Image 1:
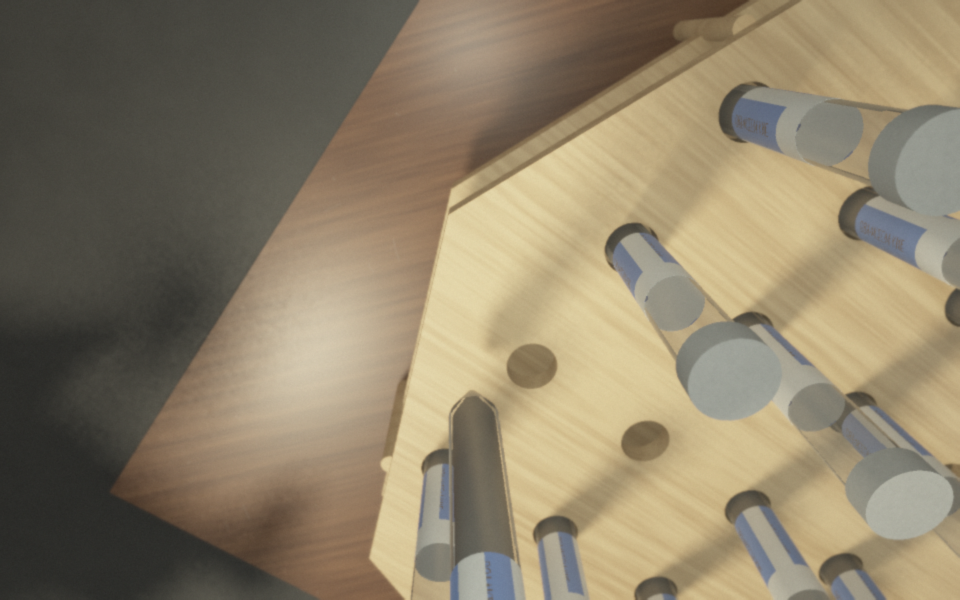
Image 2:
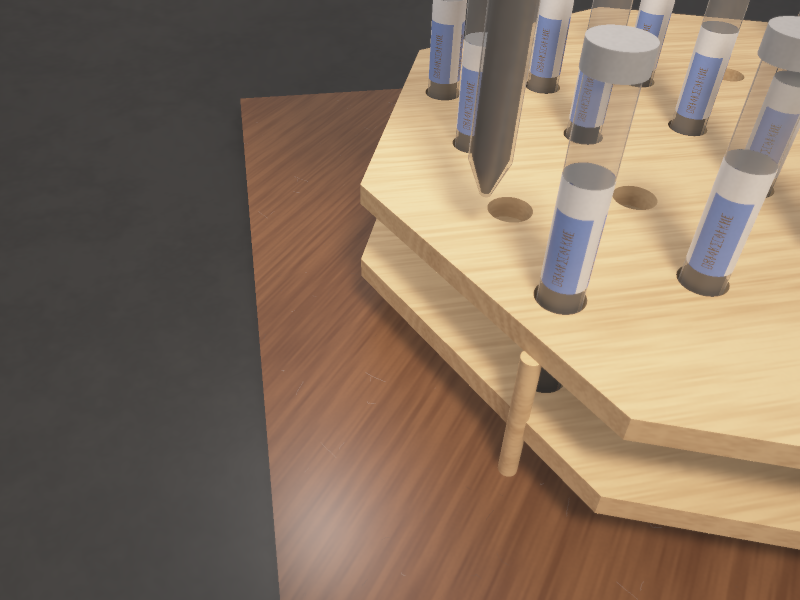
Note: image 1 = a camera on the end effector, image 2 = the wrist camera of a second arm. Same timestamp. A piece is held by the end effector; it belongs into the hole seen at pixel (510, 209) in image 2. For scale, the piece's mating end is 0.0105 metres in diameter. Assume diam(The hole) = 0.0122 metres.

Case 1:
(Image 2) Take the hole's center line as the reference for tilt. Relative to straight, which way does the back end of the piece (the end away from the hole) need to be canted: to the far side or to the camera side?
Camera side
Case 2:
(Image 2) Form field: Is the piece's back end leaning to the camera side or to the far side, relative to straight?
The back end leans 1.8° to the far side.
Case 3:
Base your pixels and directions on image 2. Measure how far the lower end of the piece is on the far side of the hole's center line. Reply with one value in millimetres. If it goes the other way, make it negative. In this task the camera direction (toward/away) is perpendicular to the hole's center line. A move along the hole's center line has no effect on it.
-12.6
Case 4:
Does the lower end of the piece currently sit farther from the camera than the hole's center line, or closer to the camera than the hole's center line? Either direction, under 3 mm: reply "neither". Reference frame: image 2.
Closer
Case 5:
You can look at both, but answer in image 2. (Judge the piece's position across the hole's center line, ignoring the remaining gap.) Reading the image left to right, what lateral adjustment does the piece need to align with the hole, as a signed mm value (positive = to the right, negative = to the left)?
+6.8 mm
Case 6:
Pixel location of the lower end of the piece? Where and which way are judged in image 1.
(472, 395)
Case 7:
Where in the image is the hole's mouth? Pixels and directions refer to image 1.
(531, 366)
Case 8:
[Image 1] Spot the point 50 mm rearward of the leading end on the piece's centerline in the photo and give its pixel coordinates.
(485, 566)
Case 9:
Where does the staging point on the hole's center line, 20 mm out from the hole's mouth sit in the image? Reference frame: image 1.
(540, 411)
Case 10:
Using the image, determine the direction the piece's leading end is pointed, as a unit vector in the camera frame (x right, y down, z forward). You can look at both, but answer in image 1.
[-0.04, -0.37, 0.93]
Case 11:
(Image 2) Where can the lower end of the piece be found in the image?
(485, 194)
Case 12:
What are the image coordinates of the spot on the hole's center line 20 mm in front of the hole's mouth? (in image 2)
(520, 141)
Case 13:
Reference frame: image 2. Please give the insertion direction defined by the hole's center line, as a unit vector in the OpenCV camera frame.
[-0.03, 0.75, 0.66]
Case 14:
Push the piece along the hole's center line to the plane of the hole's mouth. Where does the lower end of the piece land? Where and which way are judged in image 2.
(480, 233)
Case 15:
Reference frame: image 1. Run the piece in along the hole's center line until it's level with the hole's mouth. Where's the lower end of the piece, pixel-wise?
(471, 370)
